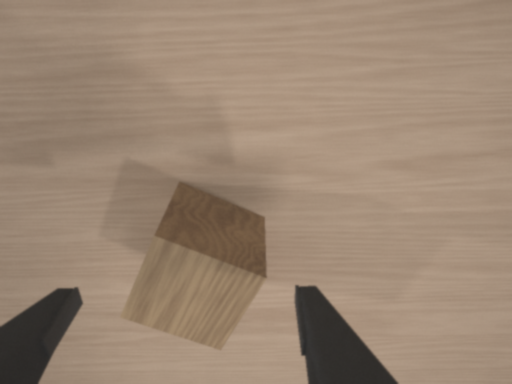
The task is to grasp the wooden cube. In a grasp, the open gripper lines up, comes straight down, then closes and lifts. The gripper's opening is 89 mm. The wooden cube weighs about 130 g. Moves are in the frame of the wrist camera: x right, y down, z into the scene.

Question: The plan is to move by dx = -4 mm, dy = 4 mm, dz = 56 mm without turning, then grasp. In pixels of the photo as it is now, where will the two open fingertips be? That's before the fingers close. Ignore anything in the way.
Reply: (121, 273) and (276, 272)

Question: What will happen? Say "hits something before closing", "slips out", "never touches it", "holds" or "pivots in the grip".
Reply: holds
